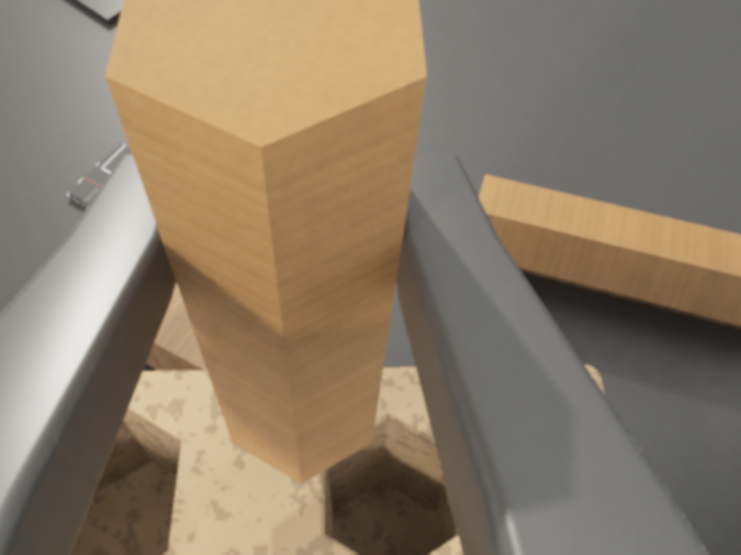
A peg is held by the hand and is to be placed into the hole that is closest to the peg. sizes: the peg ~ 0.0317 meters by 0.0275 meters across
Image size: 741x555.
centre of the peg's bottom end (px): (303, 403)
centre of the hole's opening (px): (391, 491)
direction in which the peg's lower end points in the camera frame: [0.00, 0.58, 0.82]
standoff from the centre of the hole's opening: 15.5 mm
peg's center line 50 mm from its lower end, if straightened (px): (279, 272)
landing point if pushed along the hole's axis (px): (307, 430)
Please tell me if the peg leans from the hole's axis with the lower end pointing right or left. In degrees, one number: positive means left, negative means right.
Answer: 2
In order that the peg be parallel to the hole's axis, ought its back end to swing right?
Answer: no
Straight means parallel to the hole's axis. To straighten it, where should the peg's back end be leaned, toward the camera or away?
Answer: It should be leaned away from the camera.
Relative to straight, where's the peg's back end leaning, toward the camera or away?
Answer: It's leaning toward the camera.
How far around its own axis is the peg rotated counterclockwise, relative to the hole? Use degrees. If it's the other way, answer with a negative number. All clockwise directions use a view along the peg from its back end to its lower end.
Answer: 0
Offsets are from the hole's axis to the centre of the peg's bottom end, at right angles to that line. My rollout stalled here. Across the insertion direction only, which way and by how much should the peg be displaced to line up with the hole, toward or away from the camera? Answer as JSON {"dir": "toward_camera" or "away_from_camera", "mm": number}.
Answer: {"dir": "toward_camera", "mm": 13.9}
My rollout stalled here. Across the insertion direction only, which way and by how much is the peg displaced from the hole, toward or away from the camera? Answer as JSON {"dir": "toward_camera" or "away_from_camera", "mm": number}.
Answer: {"dir": "away_from_camera", "mm": 13.9}
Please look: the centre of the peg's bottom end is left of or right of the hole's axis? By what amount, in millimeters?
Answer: left, 17.0 mm
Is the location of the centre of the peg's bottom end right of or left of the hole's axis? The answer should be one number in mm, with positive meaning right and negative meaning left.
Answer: -17.0
